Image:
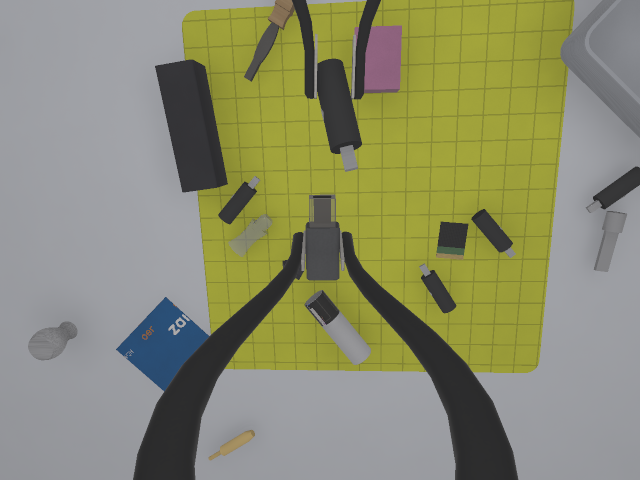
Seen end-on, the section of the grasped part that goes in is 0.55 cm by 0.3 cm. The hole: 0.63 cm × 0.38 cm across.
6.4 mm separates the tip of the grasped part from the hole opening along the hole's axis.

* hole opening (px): x=322, y=196
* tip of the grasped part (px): x=351, y=169
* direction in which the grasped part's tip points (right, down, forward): [0.21, 0.97, -0.15]
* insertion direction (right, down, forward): [0.01, 0.95, 0.32]
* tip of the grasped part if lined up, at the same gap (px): x=322, y=179
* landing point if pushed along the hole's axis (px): x=351, y=185
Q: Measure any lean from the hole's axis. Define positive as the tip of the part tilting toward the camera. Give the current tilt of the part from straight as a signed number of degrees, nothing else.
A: 27
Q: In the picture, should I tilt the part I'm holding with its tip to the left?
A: Yes
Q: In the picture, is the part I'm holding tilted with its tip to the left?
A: No
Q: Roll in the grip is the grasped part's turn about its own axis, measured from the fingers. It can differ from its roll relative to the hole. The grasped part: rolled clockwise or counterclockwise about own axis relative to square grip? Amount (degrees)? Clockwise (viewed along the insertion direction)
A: Hard to tell from this view: probably between 34 deg clockwise and 1 deg counterclockwise. A closer look or another angle would help.
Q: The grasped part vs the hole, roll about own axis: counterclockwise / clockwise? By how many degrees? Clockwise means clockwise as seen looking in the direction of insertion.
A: Unclear from this view: somewhere between 26 deg clockwise and 9 deg counterclockwise. I'd look again from closer, or from another side.
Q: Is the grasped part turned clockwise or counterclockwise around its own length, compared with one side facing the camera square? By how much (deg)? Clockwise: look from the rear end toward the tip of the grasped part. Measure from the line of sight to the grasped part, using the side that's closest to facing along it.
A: Unclear from this view: somewhere between 9 deg clockwise and 26 deg counterclockwise. I'd look again from closer, or from another side.
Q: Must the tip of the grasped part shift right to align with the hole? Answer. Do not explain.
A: no
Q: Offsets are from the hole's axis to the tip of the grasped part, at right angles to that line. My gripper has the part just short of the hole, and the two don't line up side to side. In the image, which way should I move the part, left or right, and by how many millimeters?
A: Left, 11.3 mm
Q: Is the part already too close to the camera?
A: No
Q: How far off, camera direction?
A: 22.4 mm too far from the camera.
